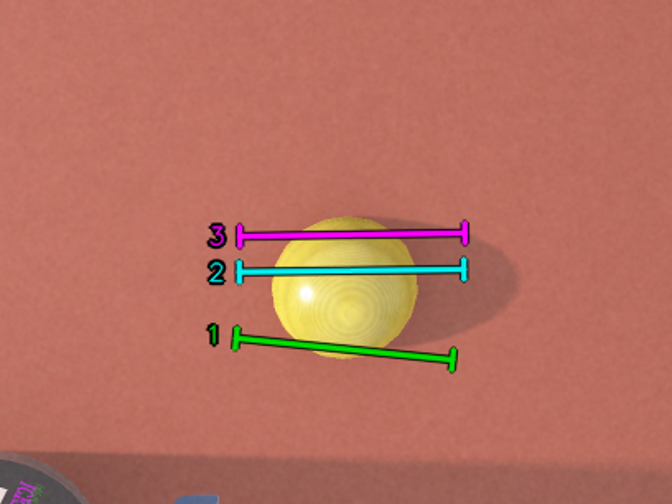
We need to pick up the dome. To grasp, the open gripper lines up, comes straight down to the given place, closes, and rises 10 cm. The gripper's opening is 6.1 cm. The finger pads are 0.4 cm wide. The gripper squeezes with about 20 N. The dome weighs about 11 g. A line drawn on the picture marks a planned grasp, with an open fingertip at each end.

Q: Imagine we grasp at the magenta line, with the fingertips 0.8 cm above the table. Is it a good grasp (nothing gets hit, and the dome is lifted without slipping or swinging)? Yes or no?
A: No
